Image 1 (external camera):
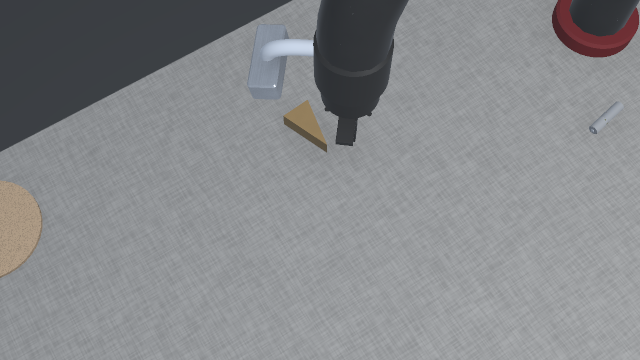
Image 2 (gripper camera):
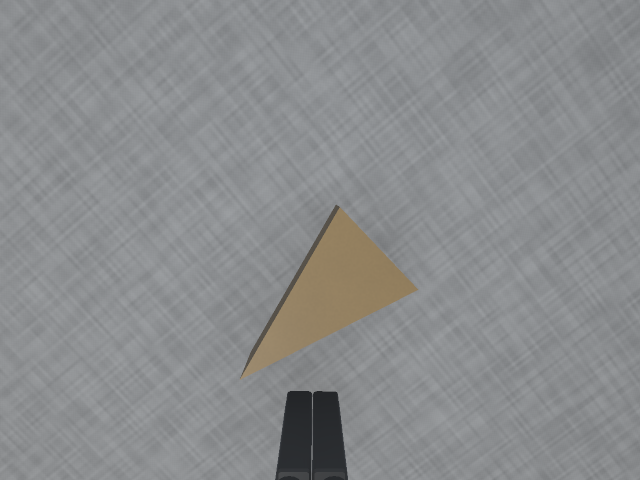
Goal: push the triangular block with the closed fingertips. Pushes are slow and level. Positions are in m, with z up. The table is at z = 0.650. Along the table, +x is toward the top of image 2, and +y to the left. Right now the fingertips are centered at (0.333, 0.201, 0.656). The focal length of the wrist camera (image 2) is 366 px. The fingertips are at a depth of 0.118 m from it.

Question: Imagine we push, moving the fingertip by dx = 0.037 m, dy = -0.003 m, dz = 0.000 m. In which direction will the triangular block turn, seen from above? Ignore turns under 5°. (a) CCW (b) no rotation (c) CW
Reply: c

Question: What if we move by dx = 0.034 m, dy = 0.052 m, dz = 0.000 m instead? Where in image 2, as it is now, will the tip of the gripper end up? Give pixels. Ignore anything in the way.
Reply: (143, 314)

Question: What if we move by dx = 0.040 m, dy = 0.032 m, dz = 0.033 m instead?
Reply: (163, 339)

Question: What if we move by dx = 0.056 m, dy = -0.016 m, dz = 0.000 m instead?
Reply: (363, 242)
